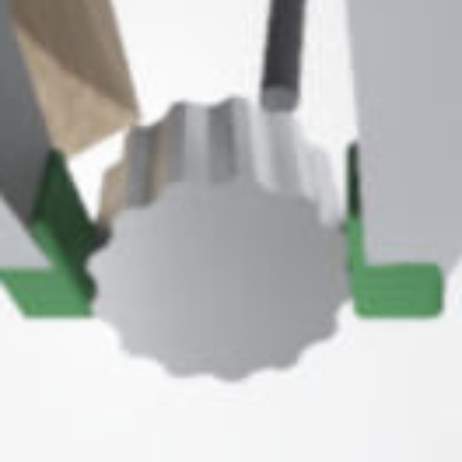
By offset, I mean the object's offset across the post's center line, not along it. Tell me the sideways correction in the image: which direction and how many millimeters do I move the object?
Right, 6.5 mm
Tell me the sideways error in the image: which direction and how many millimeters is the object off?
Left, 6.5 mm
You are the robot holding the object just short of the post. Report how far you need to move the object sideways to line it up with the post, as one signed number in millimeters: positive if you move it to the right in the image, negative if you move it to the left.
+6.5 mm
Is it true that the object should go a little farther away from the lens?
No
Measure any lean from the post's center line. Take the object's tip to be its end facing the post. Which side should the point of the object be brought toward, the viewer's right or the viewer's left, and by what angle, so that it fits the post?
The viewer's right, 6.2°
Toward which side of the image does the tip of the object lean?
Left
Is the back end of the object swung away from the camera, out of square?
No
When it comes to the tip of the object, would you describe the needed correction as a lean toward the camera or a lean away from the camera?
Toward
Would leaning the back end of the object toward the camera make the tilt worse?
Yes
